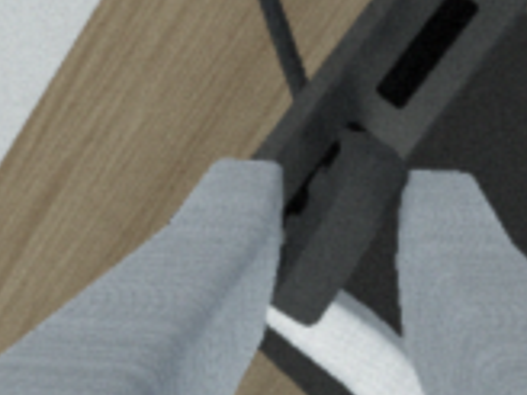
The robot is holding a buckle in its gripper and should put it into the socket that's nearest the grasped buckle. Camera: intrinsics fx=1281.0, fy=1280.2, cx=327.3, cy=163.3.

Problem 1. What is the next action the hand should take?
Roll the buckle 5° clockwise, as seen from its rear end. Then guide it straight in.
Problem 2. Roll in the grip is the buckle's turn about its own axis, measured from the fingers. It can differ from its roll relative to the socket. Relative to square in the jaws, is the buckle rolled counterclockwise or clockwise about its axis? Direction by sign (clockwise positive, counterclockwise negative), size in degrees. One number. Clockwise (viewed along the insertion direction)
+29
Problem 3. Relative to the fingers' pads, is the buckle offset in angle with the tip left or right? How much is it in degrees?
Left, 3°
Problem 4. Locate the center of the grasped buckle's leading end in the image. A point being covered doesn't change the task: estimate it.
(327, 182)
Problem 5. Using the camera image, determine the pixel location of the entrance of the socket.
(326, 180)
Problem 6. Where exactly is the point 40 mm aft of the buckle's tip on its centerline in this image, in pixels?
(336, 230)
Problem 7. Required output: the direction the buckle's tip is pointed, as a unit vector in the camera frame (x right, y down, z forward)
[-0.03, -0.14, 0.99]
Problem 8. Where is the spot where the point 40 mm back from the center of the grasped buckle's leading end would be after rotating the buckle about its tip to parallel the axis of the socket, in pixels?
(337, 230)
